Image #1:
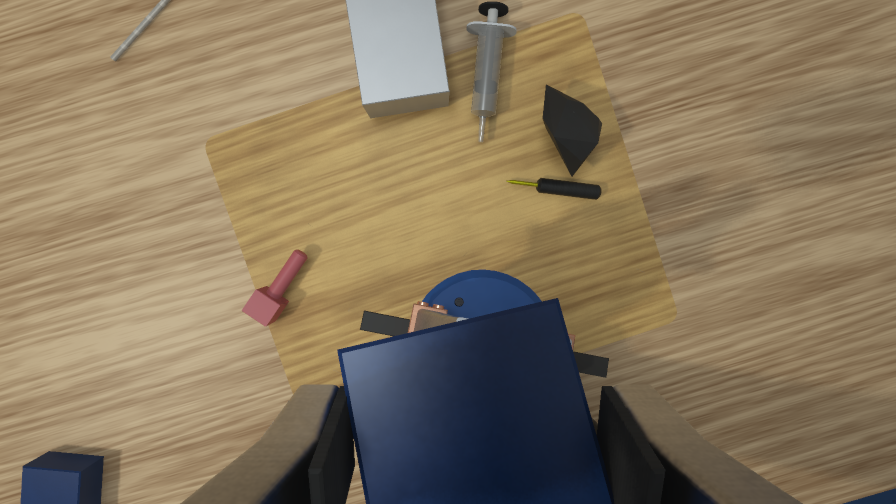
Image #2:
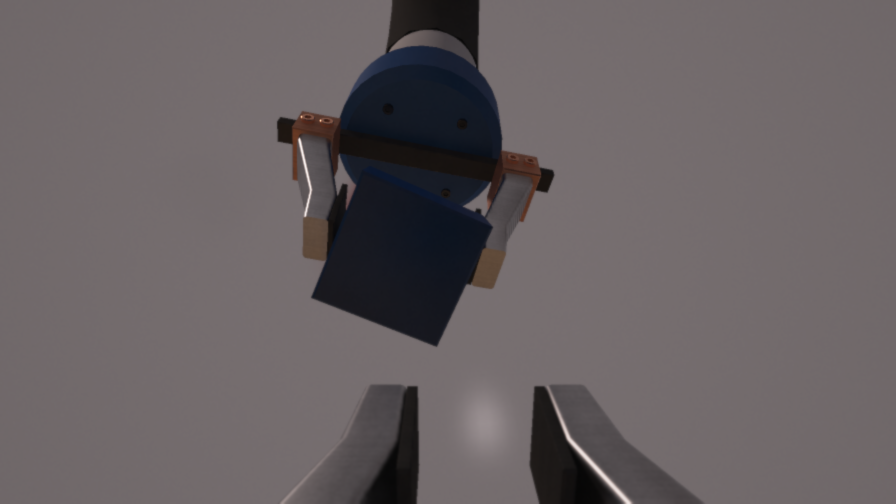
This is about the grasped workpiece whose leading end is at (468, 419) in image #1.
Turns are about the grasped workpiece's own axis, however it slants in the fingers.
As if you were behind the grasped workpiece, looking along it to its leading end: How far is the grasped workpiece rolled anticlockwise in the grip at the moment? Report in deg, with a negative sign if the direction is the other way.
13

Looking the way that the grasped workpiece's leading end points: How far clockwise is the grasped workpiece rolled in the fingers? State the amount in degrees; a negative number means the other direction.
-13

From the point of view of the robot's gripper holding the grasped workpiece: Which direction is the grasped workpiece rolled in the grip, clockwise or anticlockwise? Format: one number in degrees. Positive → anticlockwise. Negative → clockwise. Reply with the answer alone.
13

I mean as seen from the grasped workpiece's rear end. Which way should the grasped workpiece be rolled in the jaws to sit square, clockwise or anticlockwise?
clockwise

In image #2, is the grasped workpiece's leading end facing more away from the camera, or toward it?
toward
